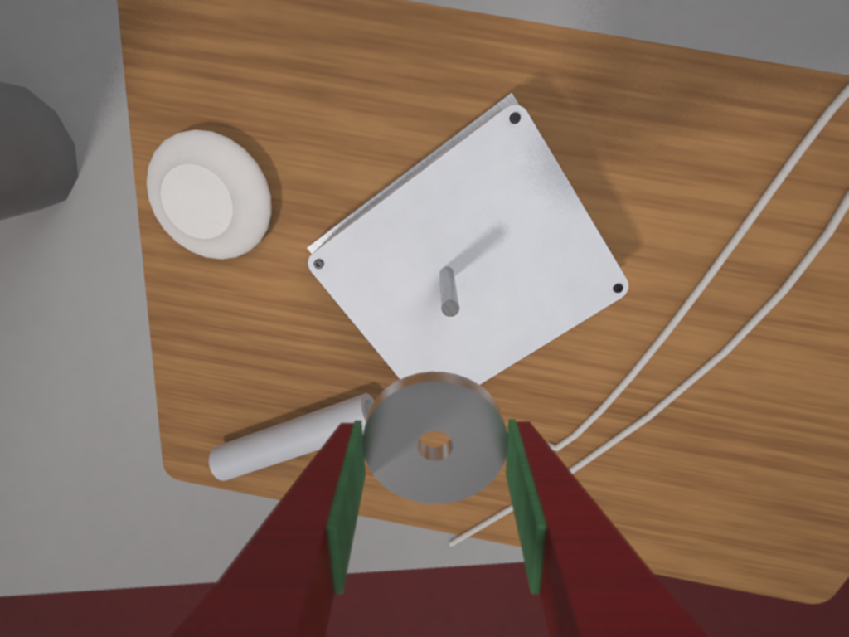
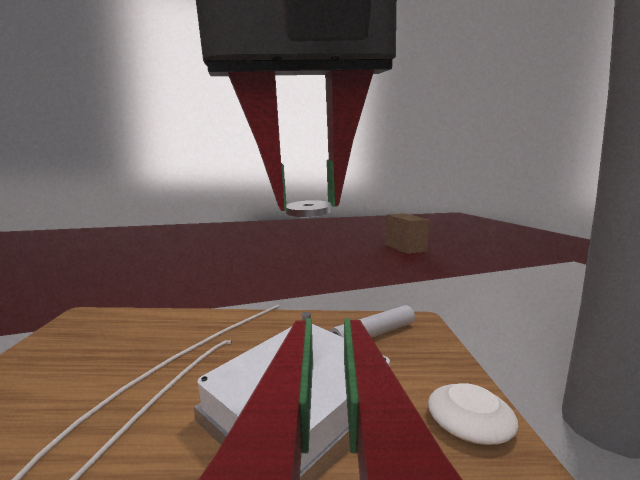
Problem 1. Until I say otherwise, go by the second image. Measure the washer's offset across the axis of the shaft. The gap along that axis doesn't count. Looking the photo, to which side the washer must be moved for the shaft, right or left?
Left

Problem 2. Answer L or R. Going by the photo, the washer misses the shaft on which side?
R

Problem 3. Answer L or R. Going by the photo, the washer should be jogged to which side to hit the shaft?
L

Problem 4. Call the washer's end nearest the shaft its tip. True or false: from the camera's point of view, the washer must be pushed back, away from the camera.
False
